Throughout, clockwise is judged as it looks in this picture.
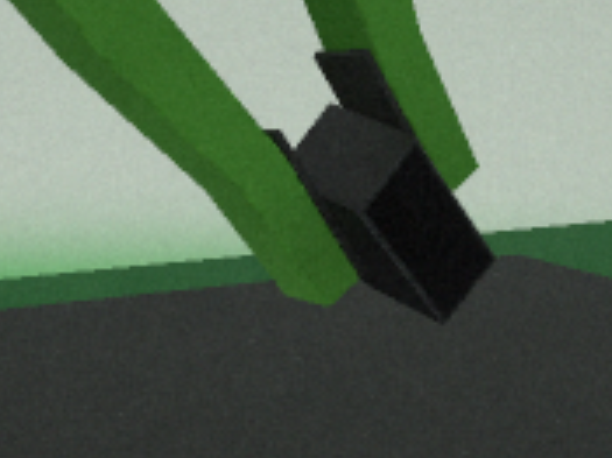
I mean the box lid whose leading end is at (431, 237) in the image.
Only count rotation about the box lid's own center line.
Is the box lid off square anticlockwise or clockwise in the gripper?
anticlockwise
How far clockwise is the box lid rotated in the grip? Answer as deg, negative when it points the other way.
-12
